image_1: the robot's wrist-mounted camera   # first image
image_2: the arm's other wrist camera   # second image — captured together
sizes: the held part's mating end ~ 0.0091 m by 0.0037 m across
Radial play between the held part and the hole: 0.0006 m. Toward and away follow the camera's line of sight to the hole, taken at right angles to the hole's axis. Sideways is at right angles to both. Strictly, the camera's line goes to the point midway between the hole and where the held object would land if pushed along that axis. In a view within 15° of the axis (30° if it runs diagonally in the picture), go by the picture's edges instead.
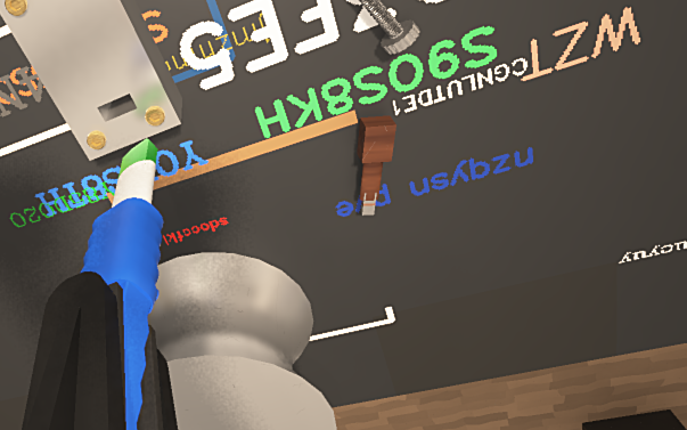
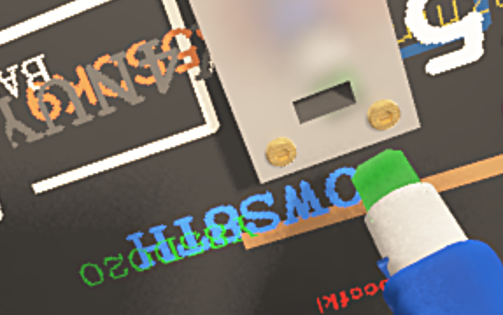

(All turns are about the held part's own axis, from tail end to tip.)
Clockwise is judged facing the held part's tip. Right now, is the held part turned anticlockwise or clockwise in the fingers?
Clockwise
